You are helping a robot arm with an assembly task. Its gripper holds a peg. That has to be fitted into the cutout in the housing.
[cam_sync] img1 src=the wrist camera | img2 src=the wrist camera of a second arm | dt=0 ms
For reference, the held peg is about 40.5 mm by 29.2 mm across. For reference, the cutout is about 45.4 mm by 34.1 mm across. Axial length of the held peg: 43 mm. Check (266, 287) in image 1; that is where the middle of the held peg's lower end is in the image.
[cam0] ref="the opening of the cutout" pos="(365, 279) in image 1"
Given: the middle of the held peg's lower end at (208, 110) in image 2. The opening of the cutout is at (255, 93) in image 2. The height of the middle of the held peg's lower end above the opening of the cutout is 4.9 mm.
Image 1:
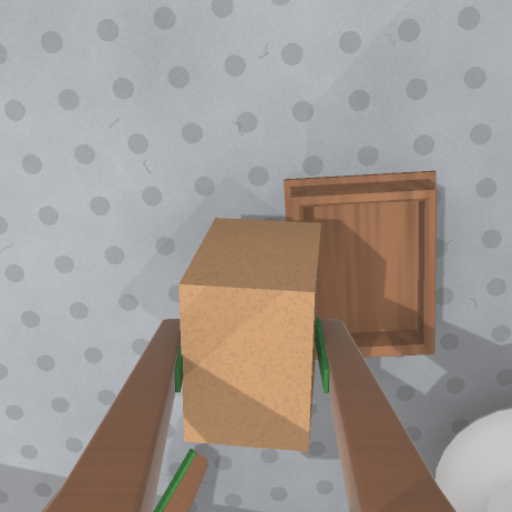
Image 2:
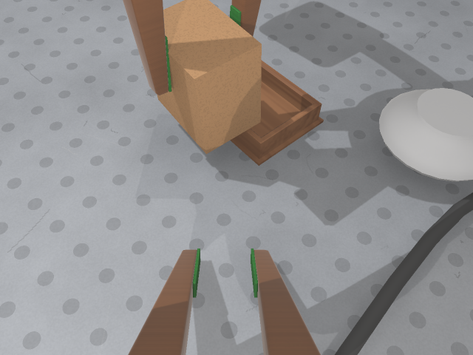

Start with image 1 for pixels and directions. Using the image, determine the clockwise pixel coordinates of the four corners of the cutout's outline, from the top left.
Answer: (302, 208), (425, 201), (424, 346), (310, 351)
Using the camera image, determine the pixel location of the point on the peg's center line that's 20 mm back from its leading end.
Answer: (258, 321)
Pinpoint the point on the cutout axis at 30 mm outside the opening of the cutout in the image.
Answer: (379, 330)
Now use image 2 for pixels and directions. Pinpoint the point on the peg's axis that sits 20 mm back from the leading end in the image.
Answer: (203, 77)
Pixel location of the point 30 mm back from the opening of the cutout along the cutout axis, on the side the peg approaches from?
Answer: (259, 40)
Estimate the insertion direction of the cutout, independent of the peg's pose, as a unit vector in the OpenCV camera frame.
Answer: [-0.02, 0.60, 0.80]
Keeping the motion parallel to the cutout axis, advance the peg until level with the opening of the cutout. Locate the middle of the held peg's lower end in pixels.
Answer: (208, 118)
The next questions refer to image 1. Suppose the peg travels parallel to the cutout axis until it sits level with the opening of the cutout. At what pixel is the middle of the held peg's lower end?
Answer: (267, 280)
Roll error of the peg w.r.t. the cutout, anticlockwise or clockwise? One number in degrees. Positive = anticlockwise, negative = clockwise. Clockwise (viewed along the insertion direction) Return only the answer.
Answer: -5
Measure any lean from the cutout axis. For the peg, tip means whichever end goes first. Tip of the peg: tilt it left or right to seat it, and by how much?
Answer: Left by 5°
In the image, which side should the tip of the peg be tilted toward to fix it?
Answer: Left
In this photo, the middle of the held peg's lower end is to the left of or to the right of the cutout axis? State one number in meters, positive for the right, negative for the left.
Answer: -0.0283
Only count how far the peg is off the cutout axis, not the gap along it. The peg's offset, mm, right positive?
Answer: -28.3 mm
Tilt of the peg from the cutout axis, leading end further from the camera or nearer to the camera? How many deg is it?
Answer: 0 deg
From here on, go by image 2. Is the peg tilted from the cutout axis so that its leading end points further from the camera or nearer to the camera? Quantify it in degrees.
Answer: 3 deg further
